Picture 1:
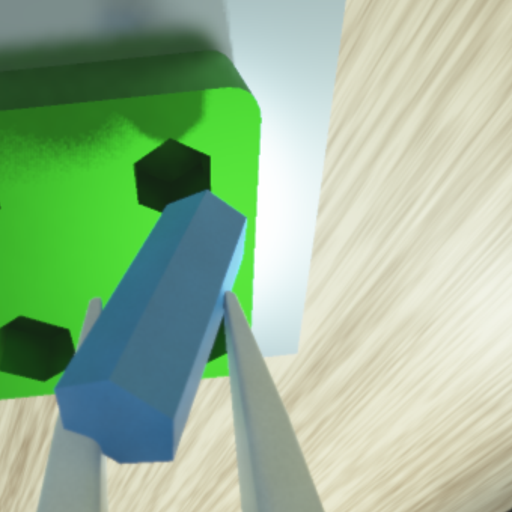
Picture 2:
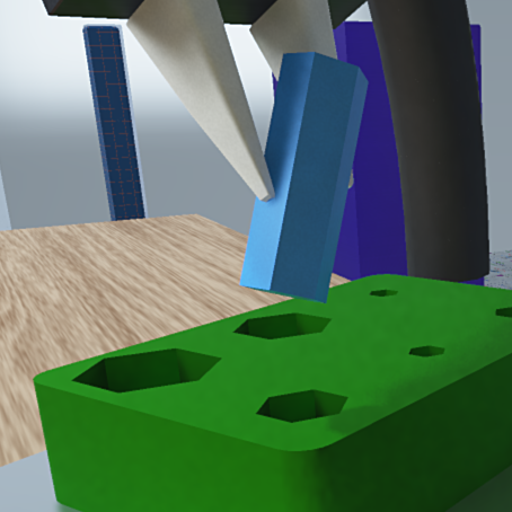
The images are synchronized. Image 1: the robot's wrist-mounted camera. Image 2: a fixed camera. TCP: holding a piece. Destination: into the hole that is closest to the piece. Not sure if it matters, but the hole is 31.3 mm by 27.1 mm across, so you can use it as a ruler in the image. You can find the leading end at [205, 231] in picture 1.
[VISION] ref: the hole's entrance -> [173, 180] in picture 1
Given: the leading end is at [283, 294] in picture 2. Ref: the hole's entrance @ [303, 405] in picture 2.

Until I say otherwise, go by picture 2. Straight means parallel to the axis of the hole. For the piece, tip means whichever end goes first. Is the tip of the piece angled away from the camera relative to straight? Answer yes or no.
no
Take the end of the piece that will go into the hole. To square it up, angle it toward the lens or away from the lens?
Away from the lens
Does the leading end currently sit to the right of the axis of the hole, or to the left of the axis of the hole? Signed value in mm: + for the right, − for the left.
-3
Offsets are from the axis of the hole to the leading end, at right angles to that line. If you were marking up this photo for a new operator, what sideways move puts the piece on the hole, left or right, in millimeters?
Right, 3 mm
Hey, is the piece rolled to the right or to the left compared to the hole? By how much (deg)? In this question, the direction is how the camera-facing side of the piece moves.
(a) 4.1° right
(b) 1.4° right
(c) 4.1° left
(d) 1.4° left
c
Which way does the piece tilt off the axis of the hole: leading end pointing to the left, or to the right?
left
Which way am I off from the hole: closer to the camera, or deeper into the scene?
Closer to the camera.
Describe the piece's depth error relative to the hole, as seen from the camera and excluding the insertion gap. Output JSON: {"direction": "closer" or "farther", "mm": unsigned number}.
{"direction": "closer", "mm": 6}
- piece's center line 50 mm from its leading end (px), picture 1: [149, 350]
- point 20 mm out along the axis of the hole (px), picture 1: [178, 208]
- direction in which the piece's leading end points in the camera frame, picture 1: [0.30, -0.63, 0.72]
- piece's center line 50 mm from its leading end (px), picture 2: [314, 134]
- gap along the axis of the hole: 39 mm
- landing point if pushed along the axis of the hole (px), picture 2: [294, 412]
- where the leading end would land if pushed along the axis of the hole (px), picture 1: [190, 172]
